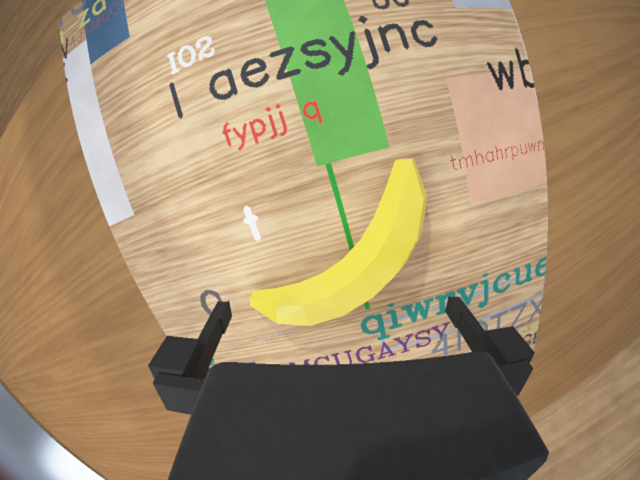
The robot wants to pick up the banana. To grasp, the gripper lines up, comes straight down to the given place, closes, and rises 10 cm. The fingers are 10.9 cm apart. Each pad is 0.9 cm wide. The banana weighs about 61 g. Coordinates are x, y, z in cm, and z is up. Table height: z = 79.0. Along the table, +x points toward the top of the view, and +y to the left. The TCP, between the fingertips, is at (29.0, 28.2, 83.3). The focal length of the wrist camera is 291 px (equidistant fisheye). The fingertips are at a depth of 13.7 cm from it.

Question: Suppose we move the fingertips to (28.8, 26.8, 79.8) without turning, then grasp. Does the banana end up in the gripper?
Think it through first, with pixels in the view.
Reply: Open fingertips: (268, 279) and (444, 275)
Their height above the table: 0.8 cm
Way in: clear.
The fingers overlap it by 1.9 cm from their tips.
Width at the pads: 5.1 cm
Once gripped, the pads press on it head-on.
Weight: about 61 g
Center of mass: (352, 267), 1.1 cm horizontally from the middle of where it's gripped
The pads can hold that.
Answer: Yes
